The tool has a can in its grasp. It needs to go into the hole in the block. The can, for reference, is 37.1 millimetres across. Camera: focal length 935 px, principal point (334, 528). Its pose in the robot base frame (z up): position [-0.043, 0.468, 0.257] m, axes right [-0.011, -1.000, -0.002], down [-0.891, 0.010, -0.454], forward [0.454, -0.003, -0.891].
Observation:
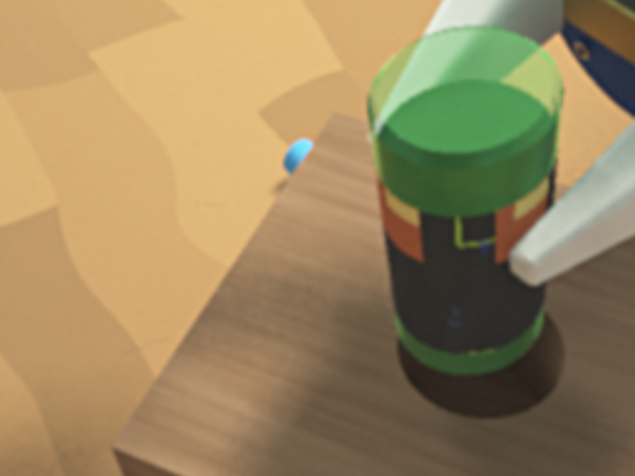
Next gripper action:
Swing the can's upper end 7° right and 4° away from the camera, pivoting on its leading end. Move the can 4.7 mm right. Then push it straight in.
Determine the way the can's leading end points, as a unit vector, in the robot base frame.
[0.04, -0.14, -0.99]
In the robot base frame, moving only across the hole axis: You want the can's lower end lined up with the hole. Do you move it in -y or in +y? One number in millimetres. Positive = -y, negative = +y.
4.9
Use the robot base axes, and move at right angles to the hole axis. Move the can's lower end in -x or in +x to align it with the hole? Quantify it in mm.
+x, 0.6 mm
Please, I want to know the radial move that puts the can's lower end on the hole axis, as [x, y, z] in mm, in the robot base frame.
[0.6, -4.9, 0.0]
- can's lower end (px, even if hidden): (469, 318)
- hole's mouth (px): (480, 348)
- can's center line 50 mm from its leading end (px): (465, 169)
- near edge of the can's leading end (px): (458, 372)
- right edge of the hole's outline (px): (564, 364)
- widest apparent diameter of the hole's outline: 168 px
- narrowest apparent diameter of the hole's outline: 133 px
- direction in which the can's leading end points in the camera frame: [0.14, 0.41, 0.90]
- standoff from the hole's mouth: 13.4 mm
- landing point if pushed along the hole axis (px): (462, 350)
